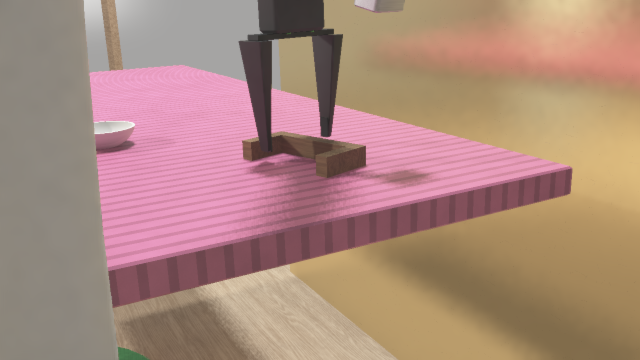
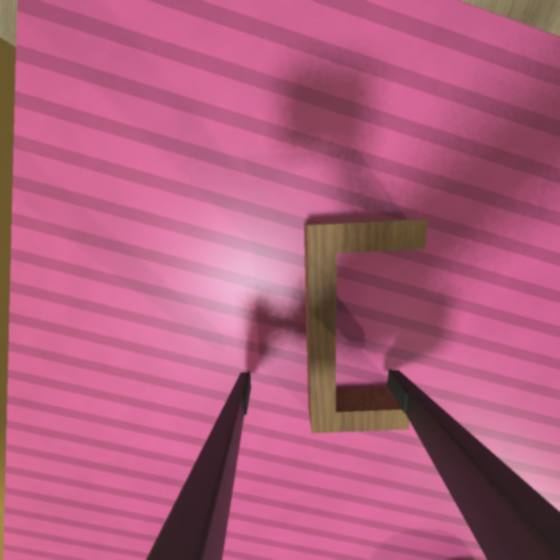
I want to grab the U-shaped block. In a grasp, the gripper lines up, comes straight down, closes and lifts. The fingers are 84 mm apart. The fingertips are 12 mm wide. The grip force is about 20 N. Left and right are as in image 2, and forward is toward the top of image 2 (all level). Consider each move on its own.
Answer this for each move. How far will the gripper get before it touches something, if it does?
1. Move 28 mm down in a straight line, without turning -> About 12 mm
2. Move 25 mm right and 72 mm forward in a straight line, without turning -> All the way
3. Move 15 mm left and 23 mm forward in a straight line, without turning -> All the way
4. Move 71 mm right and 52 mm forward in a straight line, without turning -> About 43 mm
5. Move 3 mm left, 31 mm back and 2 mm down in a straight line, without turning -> About 10 mm
